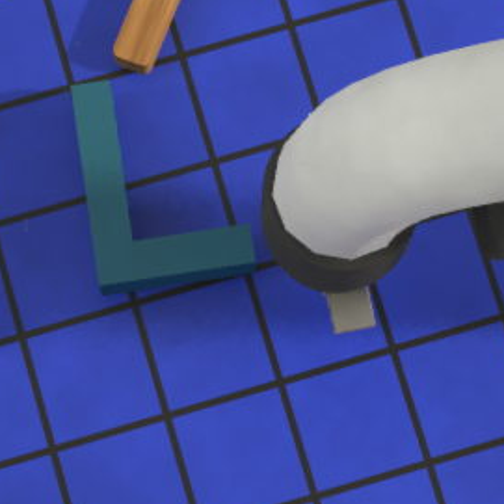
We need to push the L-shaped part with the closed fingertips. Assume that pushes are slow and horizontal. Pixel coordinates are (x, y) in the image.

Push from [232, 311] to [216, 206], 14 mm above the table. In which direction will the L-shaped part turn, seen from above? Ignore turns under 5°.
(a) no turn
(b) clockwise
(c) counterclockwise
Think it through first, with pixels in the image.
In the image, it goes mostly up.
The center of mass is at [137, 212].
The push's line passes right of the center of mass.
Pushing up, right of the center of mass, turns it counterclockwise.
Answer: c
